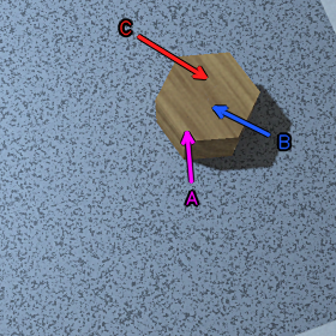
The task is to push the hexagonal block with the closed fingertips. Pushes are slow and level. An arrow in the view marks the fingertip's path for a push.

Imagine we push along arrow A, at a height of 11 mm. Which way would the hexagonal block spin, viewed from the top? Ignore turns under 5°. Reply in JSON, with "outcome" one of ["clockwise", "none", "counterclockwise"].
{"outcome": "clockwise"}
